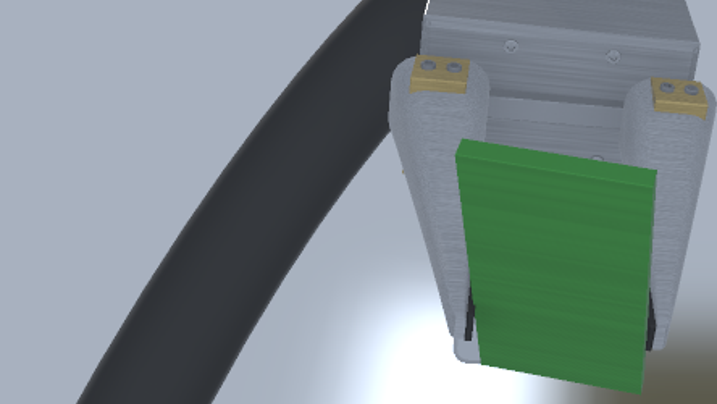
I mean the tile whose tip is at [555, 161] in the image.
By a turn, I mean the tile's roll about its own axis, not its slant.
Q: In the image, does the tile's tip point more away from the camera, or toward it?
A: toward

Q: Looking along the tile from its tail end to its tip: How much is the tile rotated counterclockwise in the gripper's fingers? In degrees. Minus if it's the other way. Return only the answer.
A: +13
